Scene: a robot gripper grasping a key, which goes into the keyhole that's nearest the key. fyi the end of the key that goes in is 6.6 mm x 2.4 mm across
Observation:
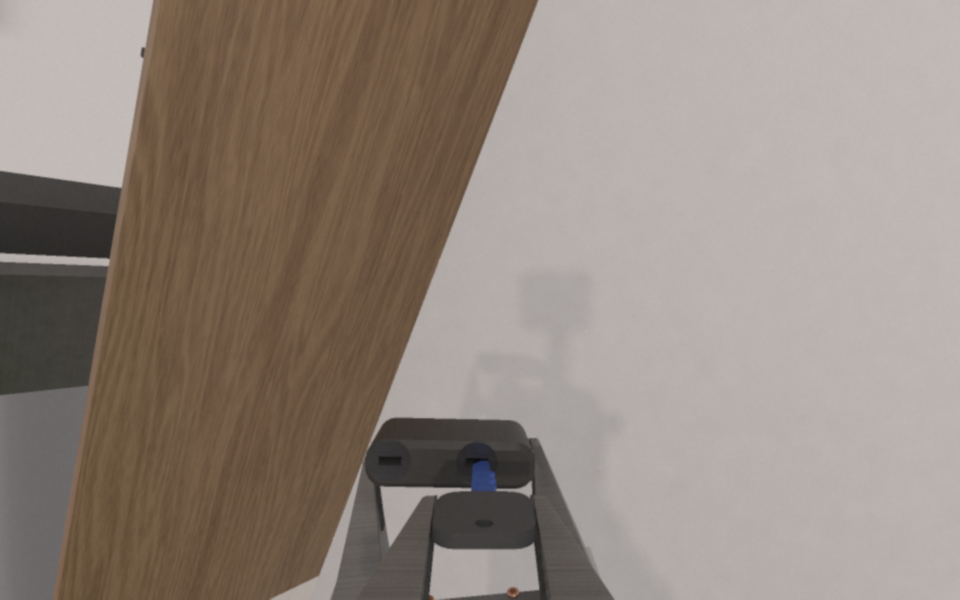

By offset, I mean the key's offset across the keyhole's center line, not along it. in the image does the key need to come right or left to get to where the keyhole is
left
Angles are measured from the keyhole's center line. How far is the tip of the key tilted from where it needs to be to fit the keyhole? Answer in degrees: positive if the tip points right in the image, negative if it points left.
+2°
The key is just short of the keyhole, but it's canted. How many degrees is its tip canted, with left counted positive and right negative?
-2°
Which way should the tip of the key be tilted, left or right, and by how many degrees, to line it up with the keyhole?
Left, 2 degrees
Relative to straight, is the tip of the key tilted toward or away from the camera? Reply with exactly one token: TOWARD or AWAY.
AWAY
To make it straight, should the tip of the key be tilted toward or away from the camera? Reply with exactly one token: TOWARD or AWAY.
TOWARD
